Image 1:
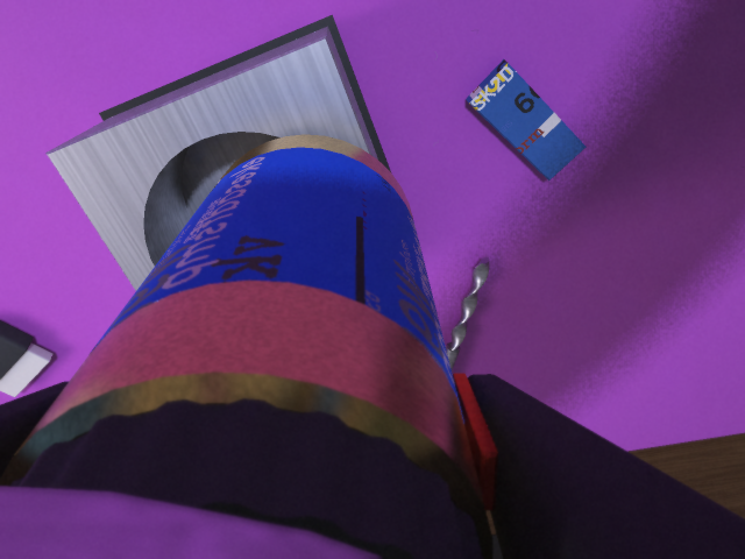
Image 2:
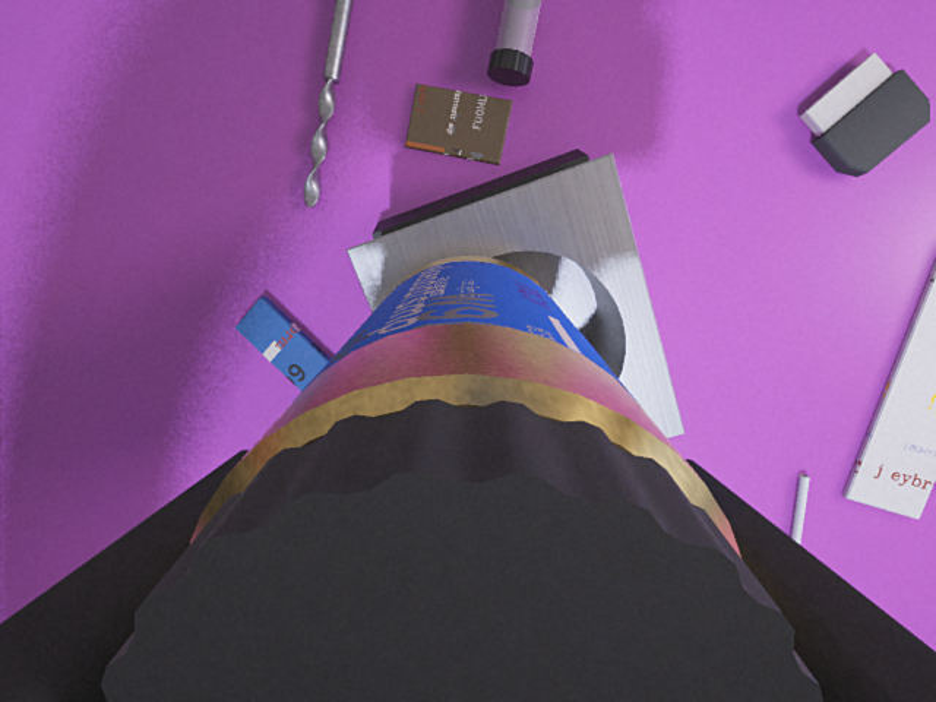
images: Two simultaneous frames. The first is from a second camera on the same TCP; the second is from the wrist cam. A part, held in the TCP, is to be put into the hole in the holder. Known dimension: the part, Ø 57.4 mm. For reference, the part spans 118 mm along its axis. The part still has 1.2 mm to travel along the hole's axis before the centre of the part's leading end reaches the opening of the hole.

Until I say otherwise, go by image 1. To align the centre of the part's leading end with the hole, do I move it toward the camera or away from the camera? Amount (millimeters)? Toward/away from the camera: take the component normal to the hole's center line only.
4.9 mm away
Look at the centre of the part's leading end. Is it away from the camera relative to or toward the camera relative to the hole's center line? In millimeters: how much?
4.9 mm toward
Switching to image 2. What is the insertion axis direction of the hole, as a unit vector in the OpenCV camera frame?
[0.05, -0.28, 0.96]
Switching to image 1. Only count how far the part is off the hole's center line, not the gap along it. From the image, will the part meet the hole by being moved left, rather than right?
Yes
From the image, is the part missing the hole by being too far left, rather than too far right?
No
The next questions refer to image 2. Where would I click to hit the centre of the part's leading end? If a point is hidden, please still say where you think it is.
(469, 352)
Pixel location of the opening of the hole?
(525, 351)
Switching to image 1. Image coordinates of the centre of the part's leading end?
(311, 236)
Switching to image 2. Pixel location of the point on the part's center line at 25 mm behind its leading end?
(468, 380)
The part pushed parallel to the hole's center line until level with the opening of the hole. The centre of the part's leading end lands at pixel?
(469, 351)
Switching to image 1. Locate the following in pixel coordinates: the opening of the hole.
(252, 237)
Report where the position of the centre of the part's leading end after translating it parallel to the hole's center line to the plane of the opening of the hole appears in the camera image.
(312, 234)
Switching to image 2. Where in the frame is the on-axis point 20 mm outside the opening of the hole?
(530, 372)
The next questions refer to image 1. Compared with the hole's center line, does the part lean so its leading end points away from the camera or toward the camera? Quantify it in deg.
1 degree toward
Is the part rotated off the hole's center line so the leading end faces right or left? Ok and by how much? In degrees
2 degrees right
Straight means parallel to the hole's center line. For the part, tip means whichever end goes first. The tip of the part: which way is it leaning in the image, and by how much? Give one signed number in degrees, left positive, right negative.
-2°
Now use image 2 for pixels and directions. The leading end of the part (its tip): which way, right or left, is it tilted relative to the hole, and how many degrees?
Left, 2°
